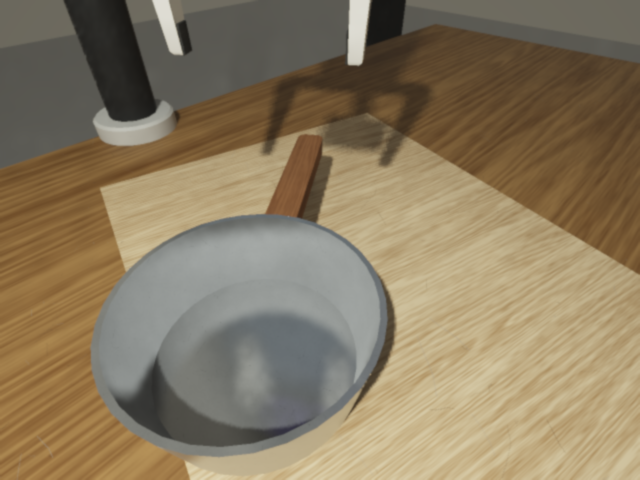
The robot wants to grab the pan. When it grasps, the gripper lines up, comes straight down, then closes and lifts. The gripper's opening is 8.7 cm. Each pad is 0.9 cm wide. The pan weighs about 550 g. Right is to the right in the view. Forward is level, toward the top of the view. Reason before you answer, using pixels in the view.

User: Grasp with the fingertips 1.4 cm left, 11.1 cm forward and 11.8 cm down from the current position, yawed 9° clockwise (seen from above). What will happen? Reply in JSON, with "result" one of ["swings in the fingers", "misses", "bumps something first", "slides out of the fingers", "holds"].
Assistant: Open fingertips: (236, 144) and (318, 160)
Their height above the table: 2.7 cm
Way in: a finger hits the pan at (320, 136).
Answer: {"result": "bumps something first"}
